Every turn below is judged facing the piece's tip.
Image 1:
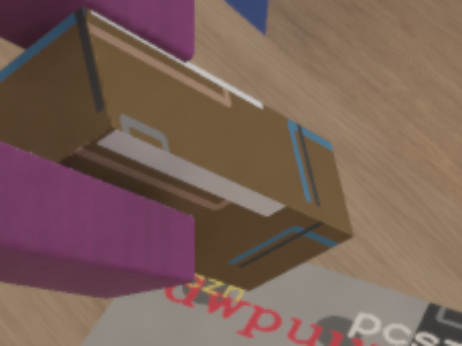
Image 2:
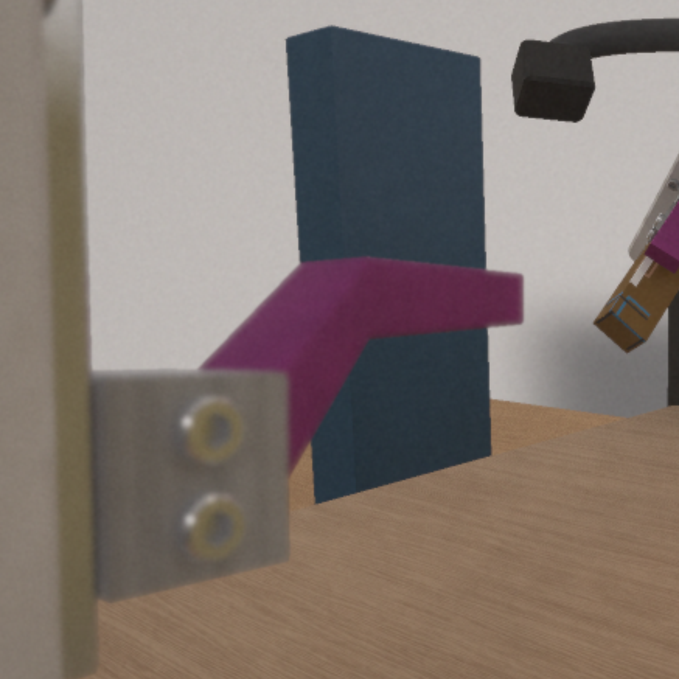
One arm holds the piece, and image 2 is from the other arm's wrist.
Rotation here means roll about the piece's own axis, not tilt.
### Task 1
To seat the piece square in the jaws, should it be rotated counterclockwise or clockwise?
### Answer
Counterclockwise
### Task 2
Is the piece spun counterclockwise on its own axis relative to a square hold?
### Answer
No
